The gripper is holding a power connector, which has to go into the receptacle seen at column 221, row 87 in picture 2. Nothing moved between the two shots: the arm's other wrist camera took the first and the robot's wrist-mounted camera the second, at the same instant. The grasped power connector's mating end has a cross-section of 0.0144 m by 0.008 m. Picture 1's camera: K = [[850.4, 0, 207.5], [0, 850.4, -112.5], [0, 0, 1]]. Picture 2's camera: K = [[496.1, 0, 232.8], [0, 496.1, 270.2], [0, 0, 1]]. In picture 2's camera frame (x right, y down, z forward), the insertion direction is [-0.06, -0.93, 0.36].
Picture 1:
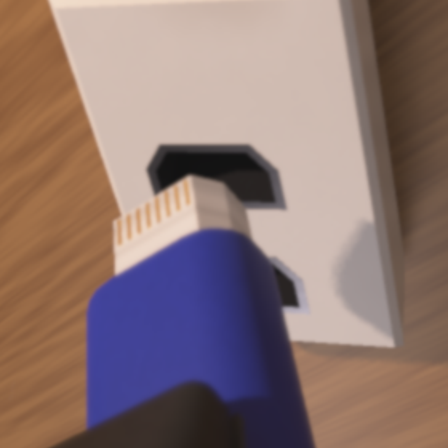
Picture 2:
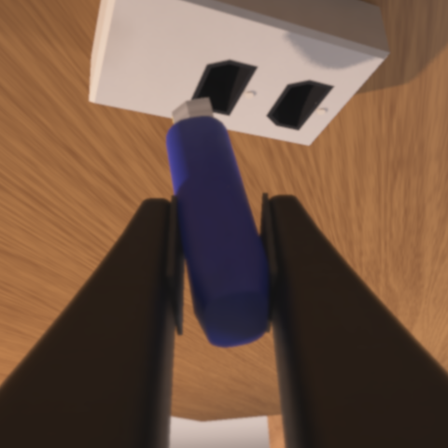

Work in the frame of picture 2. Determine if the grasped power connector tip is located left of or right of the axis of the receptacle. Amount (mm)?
6.9 mm left
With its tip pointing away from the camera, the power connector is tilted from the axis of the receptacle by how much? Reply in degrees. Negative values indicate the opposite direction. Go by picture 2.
18
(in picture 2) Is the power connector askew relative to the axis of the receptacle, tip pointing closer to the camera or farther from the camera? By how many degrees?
18° farther
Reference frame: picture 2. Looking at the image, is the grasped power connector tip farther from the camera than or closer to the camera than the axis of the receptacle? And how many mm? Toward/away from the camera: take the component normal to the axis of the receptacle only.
2.2 mm closer
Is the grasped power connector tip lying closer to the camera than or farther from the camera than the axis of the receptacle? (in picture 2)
closer
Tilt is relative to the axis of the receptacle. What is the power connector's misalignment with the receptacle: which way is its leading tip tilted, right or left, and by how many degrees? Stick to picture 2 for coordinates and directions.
Left, 7 degrees
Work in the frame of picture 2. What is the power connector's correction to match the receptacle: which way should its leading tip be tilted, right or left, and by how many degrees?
Right, 7 degrees
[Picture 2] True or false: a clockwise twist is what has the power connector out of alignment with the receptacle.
False
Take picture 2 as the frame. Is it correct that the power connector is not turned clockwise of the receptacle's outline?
Yes
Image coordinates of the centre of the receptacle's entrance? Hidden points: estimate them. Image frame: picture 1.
(212, 176)
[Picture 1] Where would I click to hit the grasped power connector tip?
(172, 218)
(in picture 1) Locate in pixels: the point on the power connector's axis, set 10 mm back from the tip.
(181, 294)
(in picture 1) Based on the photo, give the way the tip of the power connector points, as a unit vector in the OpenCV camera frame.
[-0.13, -0.41, 0.90]
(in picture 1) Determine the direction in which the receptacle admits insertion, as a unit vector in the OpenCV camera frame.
[0.21, -0.47, 0.86]
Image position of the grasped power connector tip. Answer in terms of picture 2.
(192, 129)
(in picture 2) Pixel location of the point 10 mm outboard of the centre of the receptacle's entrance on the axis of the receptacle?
(223, 123)
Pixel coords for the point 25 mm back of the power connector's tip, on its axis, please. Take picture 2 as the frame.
(210, 206)
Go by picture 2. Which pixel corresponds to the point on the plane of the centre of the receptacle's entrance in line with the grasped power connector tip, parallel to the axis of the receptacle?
(190, 82)
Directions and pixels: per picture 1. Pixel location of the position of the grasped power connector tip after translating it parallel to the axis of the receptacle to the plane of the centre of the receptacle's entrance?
(197, 133)
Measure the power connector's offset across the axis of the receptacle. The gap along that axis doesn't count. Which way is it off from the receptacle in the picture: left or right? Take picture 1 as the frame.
Left
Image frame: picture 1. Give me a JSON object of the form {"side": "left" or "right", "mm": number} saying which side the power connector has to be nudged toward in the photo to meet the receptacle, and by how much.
{"side": "right", "mm": 3.2}
